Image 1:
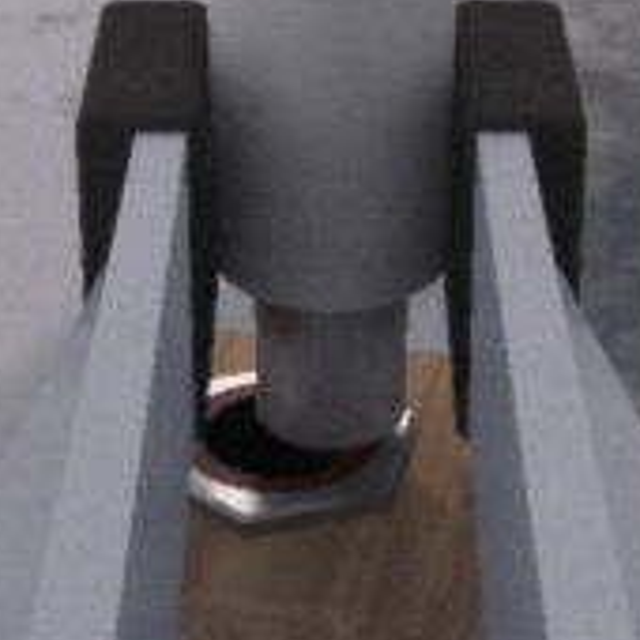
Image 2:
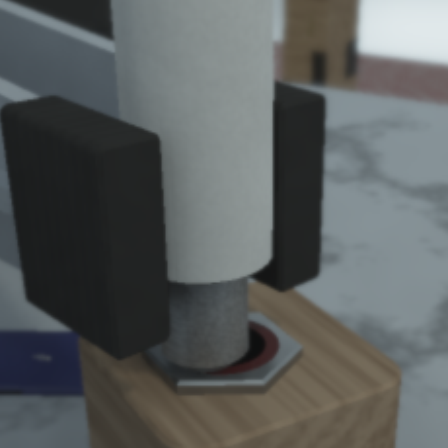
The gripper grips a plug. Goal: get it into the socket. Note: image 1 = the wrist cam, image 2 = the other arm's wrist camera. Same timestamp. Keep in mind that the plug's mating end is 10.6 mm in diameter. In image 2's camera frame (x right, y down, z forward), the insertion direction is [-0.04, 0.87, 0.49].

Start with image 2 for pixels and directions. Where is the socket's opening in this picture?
(222, 344)
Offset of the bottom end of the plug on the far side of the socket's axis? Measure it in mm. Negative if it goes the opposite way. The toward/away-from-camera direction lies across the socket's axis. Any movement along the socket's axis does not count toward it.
-3.1
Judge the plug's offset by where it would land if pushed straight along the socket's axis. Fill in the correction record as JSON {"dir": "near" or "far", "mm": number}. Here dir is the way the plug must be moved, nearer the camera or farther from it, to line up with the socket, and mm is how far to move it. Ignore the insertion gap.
{"dir": "far", "mm": 3.1}
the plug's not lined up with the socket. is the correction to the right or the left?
to the right
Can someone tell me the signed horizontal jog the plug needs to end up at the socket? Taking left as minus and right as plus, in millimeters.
+2.2 mm
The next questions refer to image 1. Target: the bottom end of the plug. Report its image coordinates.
(331, 424)
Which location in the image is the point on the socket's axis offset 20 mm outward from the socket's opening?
(277, 182)
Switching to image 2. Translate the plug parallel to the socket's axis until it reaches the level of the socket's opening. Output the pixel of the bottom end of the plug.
(205, 357)
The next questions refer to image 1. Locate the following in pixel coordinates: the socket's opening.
(279, 434)
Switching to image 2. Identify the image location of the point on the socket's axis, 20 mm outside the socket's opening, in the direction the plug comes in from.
(219, 194)
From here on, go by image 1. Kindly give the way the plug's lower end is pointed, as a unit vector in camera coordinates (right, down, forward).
[0.00, 0.91, 0.42]
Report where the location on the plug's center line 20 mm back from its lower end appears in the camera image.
(331, 173)
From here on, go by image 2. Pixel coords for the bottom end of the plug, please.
(205, 356)
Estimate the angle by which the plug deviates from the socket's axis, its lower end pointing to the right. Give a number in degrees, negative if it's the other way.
0.0
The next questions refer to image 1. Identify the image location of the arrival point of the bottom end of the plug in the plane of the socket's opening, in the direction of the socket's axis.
(331, 426)
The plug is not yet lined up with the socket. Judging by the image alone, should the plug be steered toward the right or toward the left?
Toward the left
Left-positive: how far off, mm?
-3.6 mm
